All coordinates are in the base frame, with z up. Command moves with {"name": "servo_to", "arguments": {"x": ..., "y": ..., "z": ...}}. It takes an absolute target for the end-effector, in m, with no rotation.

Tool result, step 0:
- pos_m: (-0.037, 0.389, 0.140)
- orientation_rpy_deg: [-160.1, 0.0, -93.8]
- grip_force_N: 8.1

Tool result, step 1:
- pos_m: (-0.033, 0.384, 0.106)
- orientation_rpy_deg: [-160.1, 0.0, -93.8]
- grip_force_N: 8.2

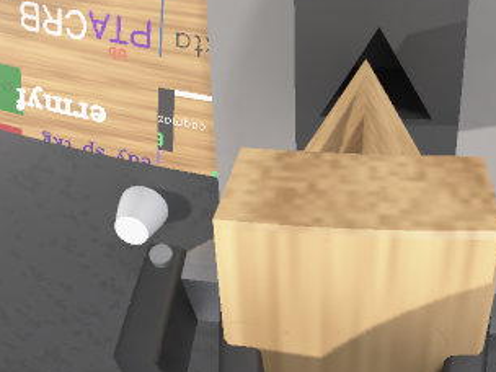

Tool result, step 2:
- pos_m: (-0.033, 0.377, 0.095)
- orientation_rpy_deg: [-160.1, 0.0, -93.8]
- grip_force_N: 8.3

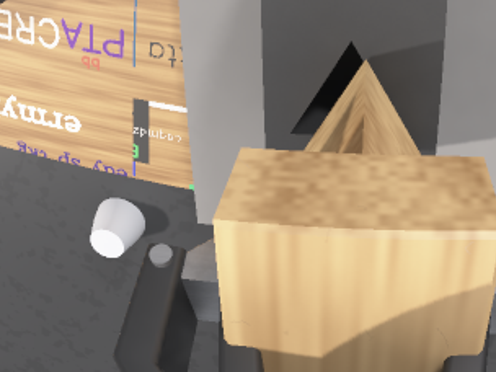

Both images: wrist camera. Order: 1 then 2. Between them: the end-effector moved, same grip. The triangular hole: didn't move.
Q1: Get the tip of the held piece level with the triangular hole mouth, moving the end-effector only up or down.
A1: {"name": "servo_to", "arguments": {"x": -0.033, "y": 0.377, "z": 0.094}}
